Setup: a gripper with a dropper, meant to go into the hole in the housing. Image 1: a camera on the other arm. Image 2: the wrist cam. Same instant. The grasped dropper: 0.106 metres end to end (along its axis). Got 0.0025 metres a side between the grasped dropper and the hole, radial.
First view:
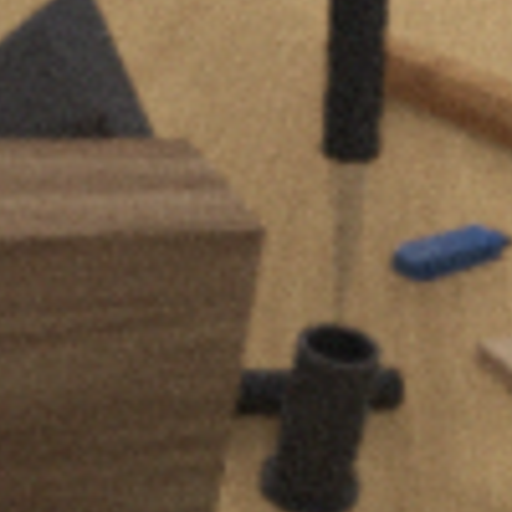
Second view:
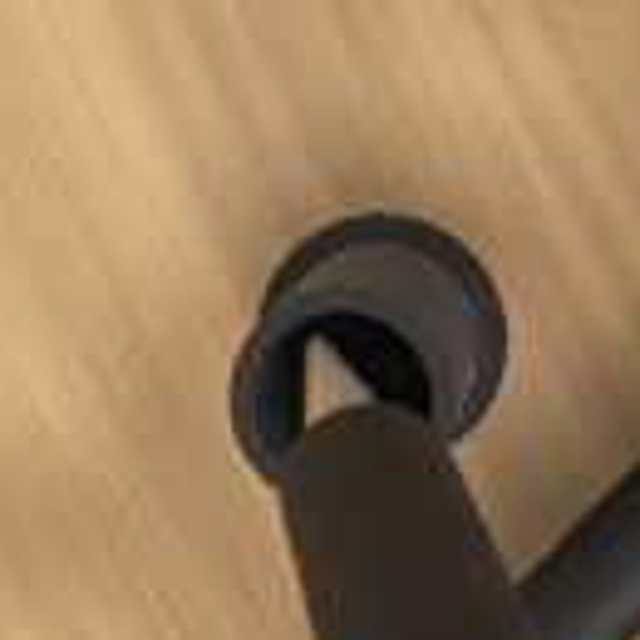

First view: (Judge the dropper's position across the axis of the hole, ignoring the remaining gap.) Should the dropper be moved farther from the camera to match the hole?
Yes

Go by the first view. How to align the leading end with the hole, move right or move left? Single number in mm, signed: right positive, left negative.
0.6

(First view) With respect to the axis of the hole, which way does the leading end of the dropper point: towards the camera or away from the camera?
Towards

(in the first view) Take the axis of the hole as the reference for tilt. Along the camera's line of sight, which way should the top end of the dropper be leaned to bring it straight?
Toward the camera

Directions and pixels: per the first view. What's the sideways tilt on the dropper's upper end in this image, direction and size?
Left, 8.1°
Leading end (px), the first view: [340, 325]
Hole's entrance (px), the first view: [340, 345]
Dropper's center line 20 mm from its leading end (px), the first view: [347, 203]
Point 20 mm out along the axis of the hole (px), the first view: [363, 237]
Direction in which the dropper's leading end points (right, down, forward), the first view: [-0.04, 0.96, 0.28]
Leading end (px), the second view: [317, 348]
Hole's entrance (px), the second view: [343, 402]
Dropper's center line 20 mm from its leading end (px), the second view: [352, 444]
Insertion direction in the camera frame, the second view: [0.03, -0.26, 0.96]
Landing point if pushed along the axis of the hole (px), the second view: [327, 335]
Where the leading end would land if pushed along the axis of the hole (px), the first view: [333, 356]

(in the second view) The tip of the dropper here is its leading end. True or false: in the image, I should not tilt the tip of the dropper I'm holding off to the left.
True

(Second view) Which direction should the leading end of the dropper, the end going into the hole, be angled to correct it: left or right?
right
